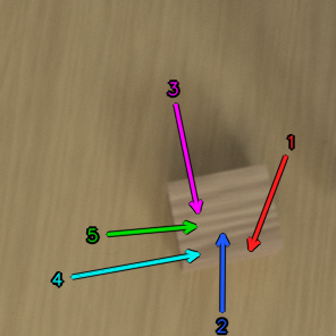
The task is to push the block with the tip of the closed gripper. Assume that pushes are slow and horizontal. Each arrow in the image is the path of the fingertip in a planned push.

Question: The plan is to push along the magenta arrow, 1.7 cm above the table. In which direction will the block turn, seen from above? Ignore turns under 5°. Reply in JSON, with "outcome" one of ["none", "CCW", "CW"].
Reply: {"outcome": "CCW"}
